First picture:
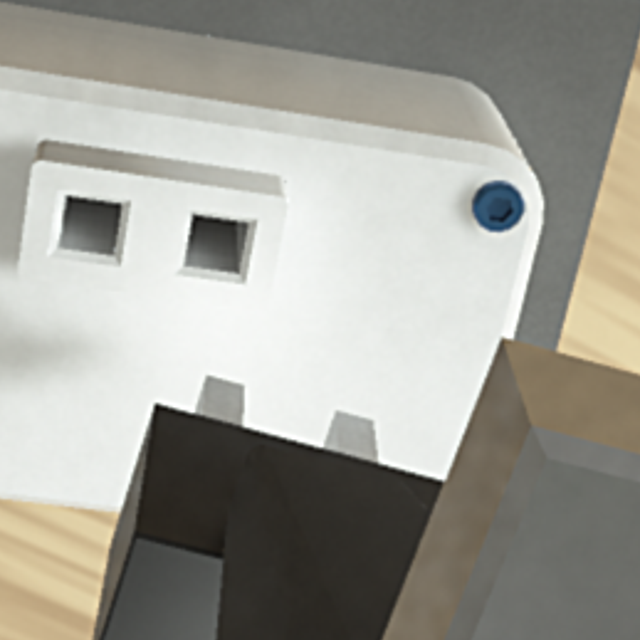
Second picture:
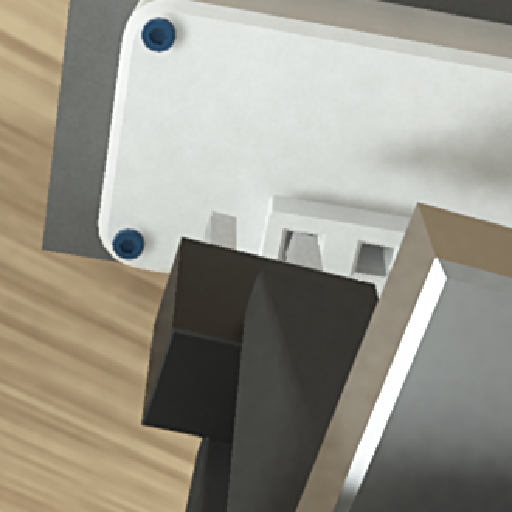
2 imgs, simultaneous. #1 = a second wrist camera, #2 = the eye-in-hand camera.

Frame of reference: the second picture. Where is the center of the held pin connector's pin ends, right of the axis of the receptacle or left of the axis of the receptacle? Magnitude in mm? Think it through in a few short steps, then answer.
Leading end at (261, 235), receptacle at (338, 256)
Gap along the axis ≈ 14.6 mm
Pushed straight in, it lands at (264, 191)
Its miss has a component of 72.4 px left
Scale that way ≈ 6.39 px/mm
Offset = 72.4 / 6.39 = 11.3 mm
Answer: left, 11.3 mm

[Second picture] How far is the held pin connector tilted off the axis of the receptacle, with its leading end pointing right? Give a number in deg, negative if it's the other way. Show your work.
Leading end at (261, 235)
10 mm back along its center line: (263, 272)
If it were straight, that would be at (259, 269)
The difference has a component of 3.6 px right
At about 7.59 px/mm, that's 3.6 / 7.59 = 0.5 mm
Its tail end leans asin(0.5 / 10) = 3° that way, so its leading end points left
Answer: -3

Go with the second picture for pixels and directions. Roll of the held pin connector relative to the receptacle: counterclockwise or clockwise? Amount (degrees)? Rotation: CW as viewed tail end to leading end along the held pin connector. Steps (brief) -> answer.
Across its leading end, its midline runs from (208, 221) to (314, 248)
Matched to the receptacle, that would run from (206, 227) to (315, 242)
So it's rolled about 7° clockwise
Answer: clockwise, 7°

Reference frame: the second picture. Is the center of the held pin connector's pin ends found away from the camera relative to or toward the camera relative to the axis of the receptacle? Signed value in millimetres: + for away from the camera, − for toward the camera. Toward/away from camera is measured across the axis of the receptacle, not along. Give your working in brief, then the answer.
The second picture: leading end at (261, 235), receptacle at (338, 256)
The first picture: leading end at (284, 414), receptacle at (153, 238)
Let g be the gap along the axis, d the offset away from the second picture's camera, and s the offset to the right in the second picture
s ≈ -11.3 mm
In the second picture it looks -4.0 mm out along the axis: 0.48 g + 0.88 d + 0.06 s = -4.0
In the first picture it looks 15.1 mm out along the axis: 0.38 g - 0.92 d + 0.11 s = 15.1
Solving: g = 14.6 mm, d = -11.7 mm
Answer: -11.7
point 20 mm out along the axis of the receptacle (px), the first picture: (147, 329)
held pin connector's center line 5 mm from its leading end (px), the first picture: (284, 440)
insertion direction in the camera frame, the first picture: [-0.09, -0.37, 0.93]
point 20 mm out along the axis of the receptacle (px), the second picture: (344, 324)
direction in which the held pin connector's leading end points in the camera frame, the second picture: [-0.08, -0.39, 0.92]
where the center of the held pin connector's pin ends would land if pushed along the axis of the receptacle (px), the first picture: (276, 342)
